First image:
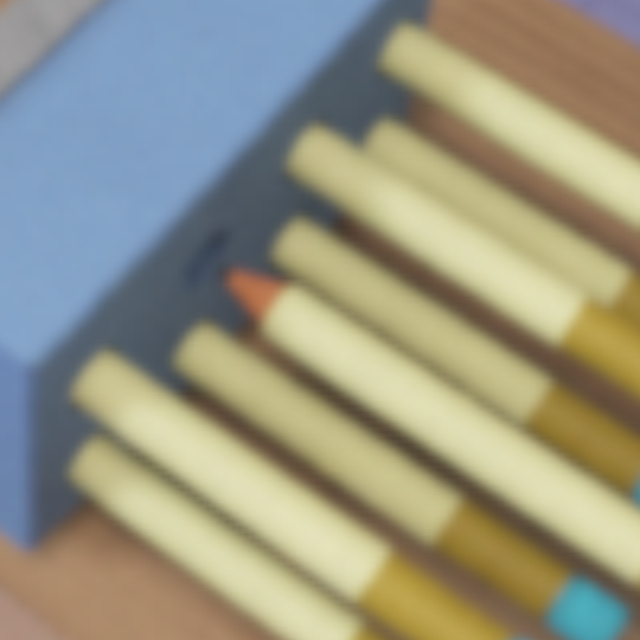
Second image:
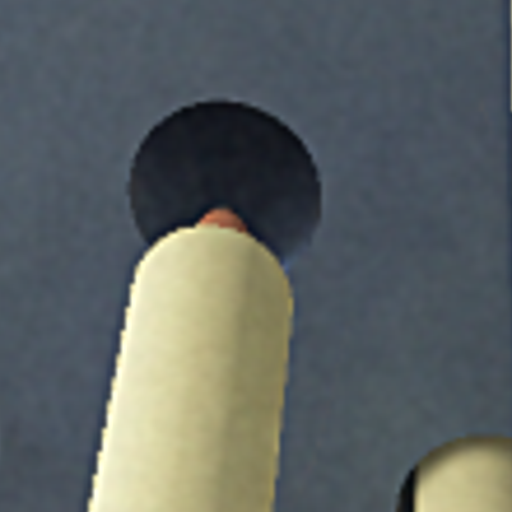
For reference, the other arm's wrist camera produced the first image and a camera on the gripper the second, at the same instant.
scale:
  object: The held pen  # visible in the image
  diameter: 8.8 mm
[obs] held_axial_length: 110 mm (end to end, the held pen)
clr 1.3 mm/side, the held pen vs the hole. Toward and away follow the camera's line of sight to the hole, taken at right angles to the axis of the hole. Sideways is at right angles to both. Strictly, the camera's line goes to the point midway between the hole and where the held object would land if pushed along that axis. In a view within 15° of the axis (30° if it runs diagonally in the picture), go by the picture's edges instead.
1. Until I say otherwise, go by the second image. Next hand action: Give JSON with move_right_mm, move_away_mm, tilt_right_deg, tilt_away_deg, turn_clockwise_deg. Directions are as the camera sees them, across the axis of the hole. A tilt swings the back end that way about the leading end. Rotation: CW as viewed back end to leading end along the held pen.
{"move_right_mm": -0.1, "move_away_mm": 0.2, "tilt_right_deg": 0, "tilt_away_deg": 0, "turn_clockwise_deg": 0}
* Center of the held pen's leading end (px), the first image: (217, 267)
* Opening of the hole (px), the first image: (204, 260)
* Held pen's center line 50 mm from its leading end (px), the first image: (493, 452)
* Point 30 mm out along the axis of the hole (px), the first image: (367, 369)
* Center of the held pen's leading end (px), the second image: (225, 211)
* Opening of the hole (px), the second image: (225, 196)
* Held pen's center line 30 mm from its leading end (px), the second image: (188, 469)
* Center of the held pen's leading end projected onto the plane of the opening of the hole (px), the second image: (228, 194)
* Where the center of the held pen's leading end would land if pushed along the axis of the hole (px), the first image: (205, 259)
